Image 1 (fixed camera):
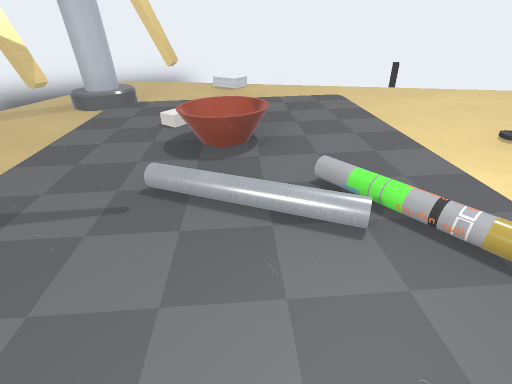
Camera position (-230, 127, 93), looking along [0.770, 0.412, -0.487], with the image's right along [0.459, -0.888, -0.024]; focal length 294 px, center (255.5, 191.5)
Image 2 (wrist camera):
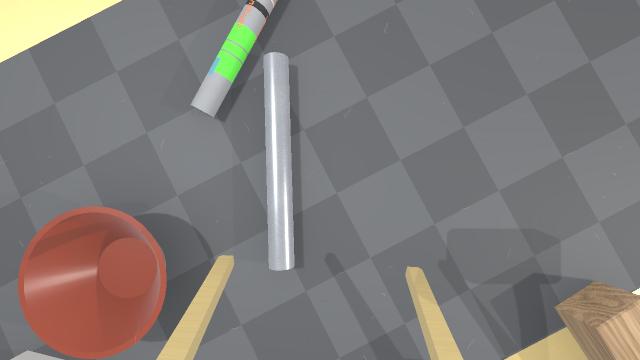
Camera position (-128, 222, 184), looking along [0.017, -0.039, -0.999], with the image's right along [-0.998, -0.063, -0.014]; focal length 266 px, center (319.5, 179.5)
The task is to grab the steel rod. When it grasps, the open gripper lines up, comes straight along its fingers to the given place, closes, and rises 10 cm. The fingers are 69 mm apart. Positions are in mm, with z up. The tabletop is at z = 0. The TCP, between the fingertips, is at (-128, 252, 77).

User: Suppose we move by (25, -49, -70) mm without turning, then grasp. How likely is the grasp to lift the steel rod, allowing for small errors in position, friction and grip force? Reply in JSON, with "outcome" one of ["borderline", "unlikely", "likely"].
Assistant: {"outcome": "likely"}

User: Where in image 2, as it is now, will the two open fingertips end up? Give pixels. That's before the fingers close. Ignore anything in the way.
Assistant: (237, 157) and (339, 163)
